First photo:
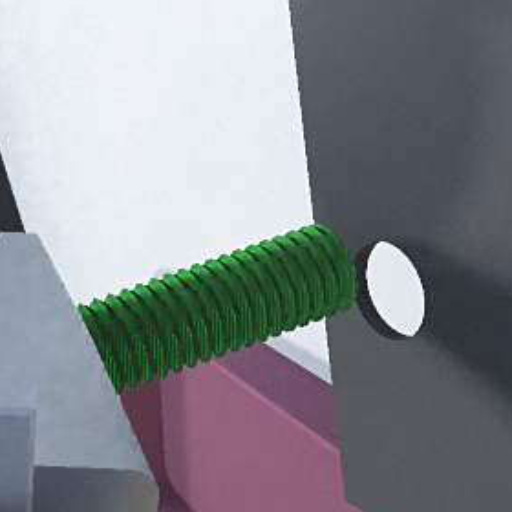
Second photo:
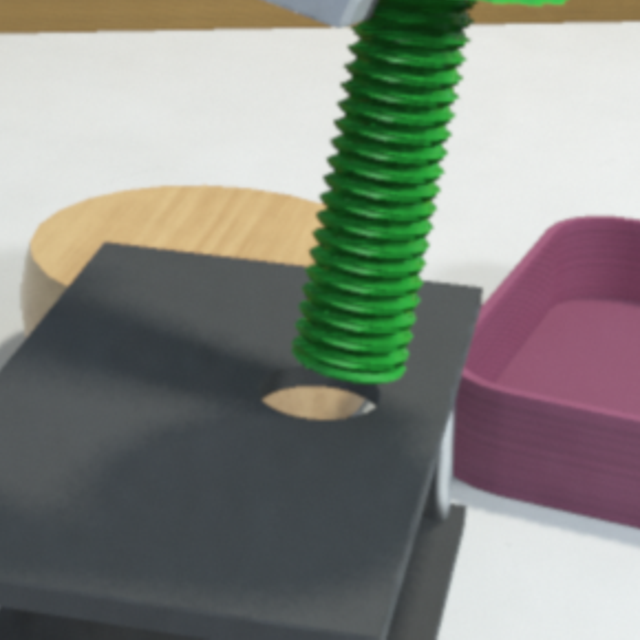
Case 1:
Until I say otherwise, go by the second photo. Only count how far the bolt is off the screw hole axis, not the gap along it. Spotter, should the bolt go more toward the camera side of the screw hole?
No
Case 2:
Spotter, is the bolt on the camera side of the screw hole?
Yes
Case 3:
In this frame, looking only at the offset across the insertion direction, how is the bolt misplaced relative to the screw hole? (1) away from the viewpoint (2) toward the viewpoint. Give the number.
2
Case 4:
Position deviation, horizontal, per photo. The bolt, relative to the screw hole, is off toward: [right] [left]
Right
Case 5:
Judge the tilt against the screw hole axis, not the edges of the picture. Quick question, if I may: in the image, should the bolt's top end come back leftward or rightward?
It should come back 7° leftward.
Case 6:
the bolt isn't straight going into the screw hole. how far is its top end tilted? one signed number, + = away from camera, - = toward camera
+6°
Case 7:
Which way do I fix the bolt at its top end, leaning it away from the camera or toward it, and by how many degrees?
Toward the camera, 6°
